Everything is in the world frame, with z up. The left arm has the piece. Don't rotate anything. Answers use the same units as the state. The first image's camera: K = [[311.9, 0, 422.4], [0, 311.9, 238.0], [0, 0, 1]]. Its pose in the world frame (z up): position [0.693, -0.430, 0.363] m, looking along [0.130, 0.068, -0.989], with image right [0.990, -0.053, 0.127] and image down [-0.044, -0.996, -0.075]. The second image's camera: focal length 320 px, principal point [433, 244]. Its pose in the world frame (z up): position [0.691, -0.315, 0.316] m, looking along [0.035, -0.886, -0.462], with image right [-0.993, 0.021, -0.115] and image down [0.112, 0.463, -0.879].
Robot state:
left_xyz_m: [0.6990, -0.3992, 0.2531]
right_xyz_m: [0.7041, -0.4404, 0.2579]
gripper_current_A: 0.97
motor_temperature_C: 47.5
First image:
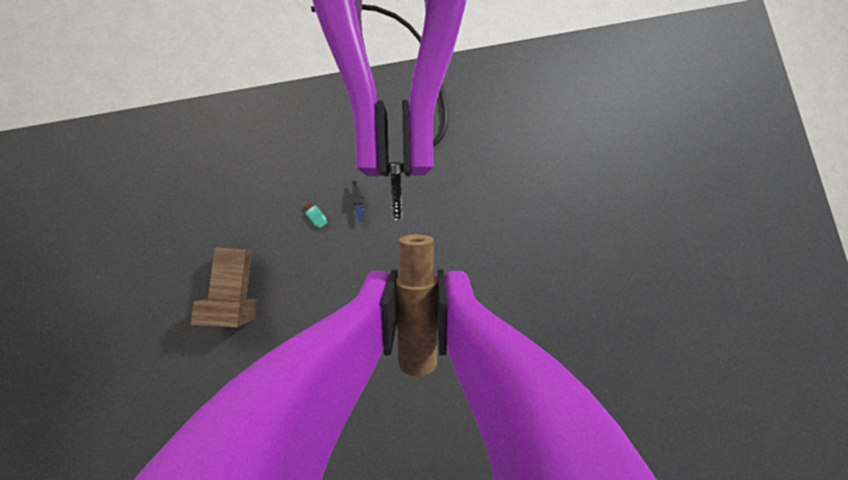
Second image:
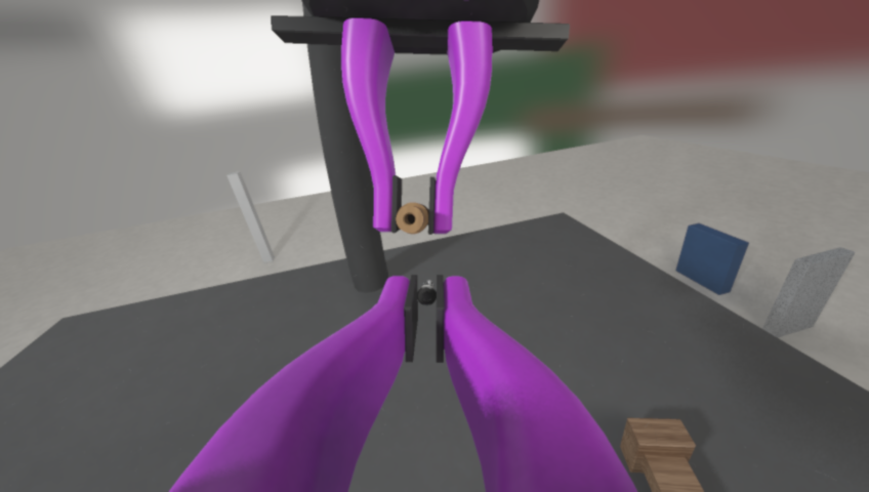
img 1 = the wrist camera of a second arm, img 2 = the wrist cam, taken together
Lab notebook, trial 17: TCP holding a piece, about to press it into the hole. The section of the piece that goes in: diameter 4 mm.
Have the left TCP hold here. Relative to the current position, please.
[0.0000, 0.0000, 0.0000]

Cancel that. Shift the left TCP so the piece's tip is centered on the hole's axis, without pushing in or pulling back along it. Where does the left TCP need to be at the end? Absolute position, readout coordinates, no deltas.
[0.7031, -0.4085, 0.2767]
